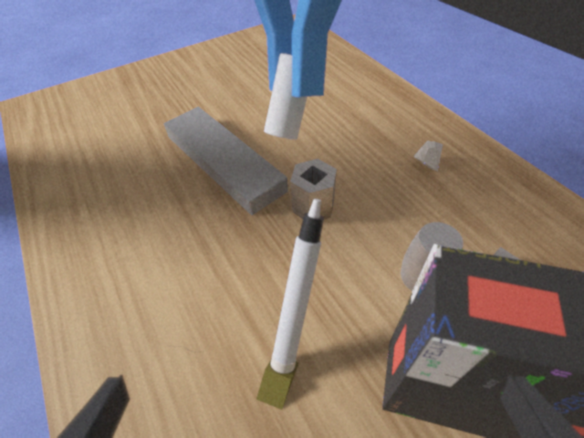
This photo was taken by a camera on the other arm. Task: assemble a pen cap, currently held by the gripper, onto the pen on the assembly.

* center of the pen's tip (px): (317, 200)
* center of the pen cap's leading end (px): (280, 135)
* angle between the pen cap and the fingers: 15°
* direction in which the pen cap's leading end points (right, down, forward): [-0.24, 0.93, 0.30]

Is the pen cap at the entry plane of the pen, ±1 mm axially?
no
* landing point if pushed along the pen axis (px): (271, 191)

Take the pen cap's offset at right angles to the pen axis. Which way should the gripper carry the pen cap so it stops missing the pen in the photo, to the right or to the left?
It should carry it to the right.

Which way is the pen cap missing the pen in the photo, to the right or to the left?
It's missing it to the left.

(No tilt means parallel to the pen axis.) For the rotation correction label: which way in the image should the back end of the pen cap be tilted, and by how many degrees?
Left, 3°

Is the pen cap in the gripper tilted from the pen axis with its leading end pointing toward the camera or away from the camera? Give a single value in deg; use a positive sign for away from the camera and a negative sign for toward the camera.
1
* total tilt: 3°
